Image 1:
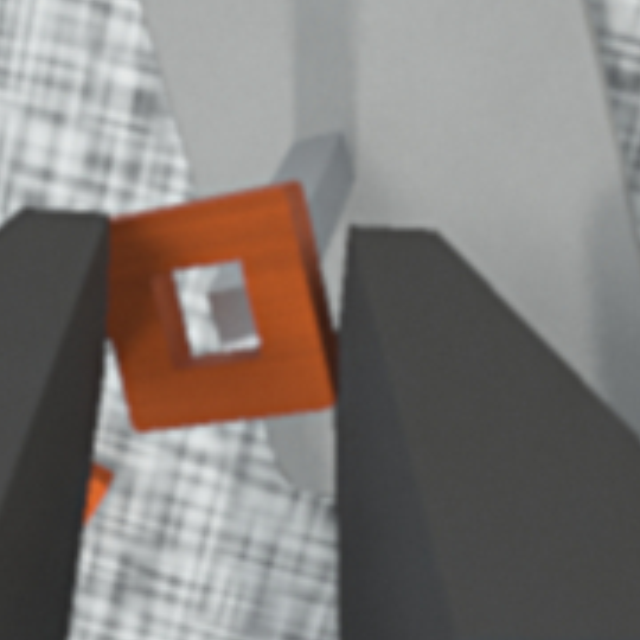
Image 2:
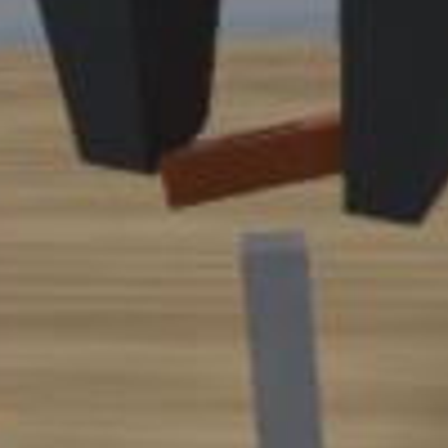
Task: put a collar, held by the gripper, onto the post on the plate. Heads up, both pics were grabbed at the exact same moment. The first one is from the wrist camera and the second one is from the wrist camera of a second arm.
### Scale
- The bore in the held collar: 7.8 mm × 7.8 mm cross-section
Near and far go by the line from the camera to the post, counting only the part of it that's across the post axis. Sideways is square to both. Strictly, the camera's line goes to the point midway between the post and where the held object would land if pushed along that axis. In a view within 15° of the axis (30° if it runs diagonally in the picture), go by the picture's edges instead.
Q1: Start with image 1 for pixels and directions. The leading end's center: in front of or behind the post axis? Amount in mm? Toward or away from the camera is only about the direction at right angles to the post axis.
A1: in front, 2.5 mm

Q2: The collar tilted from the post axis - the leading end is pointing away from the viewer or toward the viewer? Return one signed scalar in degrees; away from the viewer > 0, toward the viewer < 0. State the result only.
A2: 1.4

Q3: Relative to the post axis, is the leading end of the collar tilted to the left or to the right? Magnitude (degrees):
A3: right, 11.7°

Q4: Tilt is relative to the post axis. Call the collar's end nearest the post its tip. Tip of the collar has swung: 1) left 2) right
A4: 2

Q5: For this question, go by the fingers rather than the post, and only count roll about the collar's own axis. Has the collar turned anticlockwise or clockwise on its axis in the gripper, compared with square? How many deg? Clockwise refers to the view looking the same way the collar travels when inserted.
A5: anticlockwise, 17.5°
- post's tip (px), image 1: (247, 318)
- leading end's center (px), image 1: (226, 303)
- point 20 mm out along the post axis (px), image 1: (198, 418)
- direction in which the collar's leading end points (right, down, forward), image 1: [0.40, -0.14, 0.91]
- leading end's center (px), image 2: (269, 181)
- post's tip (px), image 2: (273, 240)
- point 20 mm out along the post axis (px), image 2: (254, 26)
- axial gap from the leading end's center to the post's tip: 4.8 mm
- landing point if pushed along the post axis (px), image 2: (273, 230)
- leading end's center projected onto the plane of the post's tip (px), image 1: (237, 282)

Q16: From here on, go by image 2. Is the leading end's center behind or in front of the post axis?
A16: behind

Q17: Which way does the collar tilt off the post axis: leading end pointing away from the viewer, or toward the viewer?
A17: toward

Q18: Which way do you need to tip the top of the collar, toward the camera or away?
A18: toward
